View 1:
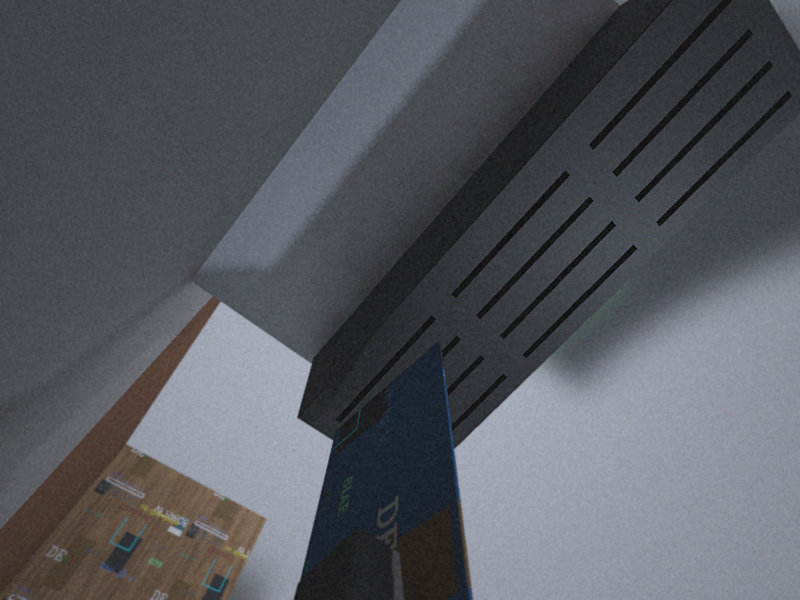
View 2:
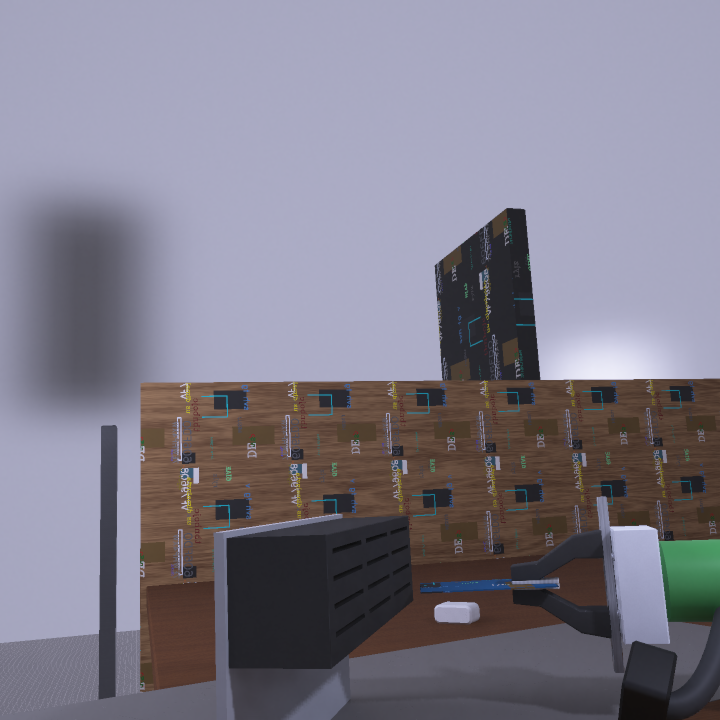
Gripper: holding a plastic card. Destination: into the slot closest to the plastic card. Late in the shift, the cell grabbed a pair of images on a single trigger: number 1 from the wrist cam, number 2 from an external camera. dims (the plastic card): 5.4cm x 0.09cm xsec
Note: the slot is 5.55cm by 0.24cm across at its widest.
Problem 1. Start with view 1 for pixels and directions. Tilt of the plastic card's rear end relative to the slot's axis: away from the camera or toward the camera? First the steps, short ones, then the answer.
Tip at [384, 389]
50 mm back along its center line: [370, 531]
If it were straight, that would be at [395, 508]
The difference has a component of 22.6 px away from the camera
At about 3.39 px/mm, that's 22.6 / 3.39 = 6.7 mm
Its rear end leans asin(6.7 / 50) = 8° that way, so its tip points toward the camera
So: away
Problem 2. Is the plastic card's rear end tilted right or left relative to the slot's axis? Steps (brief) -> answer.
Tip at [384, 389]
50 mm back along its center line: [370, 531]
If it were straight, that would be at [395, 508]
The difference has a component of 27.7 px left
At about 4.44 px/mm, that's 27.7 / 4.44 = 6.2 mm
Its rear end leans asin(6.2 / 50) = 7° that way, so its tip points right
So: left
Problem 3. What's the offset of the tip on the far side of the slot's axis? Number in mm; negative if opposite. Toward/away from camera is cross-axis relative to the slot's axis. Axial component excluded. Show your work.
View 1: tip at [384, 389], slot at [384, 371]
View 2: tip at [420, 588], slot at [402, 588]
Let g be the gap along the axis, d the offset away from view 1's camera, and s the offset to the right in view 1
s ≈ -0.5 mm
In view 1 it looks 6.1 mm out along the axis: 0.48 g + 0.88 d = 6.1
In view 2 it looks 11.7 mm out along the axis: 0.98 g + 0.12 d - 0.16 s = 11.7
Solving: g = 11.8 mm, d = 0.5 mm
So: 0.5
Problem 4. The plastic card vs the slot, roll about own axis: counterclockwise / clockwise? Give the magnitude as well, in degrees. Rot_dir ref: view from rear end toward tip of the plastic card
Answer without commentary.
1 degree clockwise
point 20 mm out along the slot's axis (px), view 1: [387, 401]
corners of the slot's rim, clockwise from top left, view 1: [431, 315], [436, 319], [340, 422], [335, 419]
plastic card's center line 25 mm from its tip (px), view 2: [457, 586]
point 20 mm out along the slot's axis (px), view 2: [432, 588]
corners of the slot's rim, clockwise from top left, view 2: [393, 592], [410, 581], [410, 585], [394, 596]
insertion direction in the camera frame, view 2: [-0.97, 0.09, 0.24]
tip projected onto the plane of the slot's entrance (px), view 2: [402, 588]
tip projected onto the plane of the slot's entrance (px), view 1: [382, 372]
